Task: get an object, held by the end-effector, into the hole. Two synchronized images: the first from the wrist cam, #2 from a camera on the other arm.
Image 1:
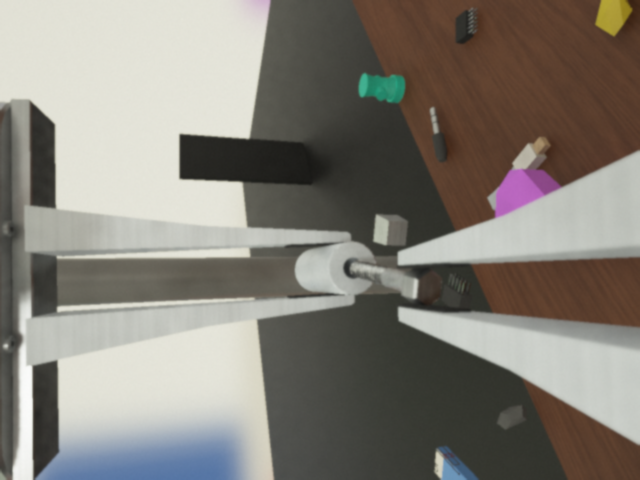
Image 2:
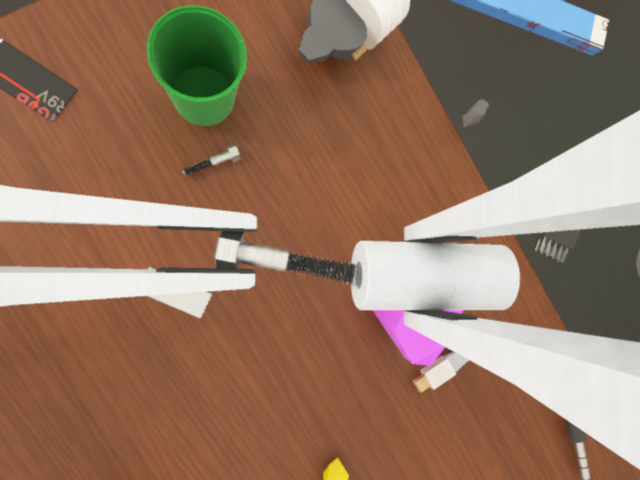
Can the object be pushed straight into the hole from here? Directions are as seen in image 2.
Not yet. Tilt the object's back end 10 degrees toward the bottom of the picture and 8 degrees nearer to the camera, pivoting on its tip. Move the object 1.2 mm nearer to the camera. Then push it straight in.
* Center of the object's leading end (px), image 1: [357, 268]
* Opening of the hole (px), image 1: [353, 268]
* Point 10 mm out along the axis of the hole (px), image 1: [365, 267]
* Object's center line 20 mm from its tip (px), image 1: [392, 278]
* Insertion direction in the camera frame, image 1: [-0.32, 0.08, 0.94]
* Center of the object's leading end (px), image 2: [354, 274]
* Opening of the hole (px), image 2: [358, 275]
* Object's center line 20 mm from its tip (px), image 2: [280, 259]
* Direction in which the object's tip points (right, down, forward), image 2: [0.98, 0.19, 0.03]
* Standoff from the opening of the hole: 0.7 mm
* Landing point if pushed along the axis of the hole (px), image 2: [357, 274]
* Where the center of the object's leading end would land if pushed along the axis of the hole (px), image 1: [356, 268]

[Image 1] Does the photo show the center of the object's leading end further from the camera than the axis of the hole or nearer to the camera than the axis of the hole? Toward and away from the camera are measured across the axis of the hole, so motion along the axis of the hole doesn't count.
Further
